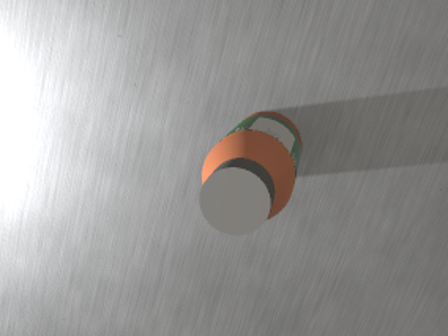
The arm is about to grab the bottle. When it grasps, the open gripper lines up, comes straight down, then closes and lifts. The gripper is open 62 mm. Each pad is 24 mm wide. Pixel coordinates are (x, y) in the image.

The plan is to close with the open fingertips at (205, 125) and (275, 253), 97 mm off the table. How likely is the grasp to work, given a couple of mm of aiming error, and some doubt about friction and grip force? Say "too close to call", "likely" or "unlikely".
likely
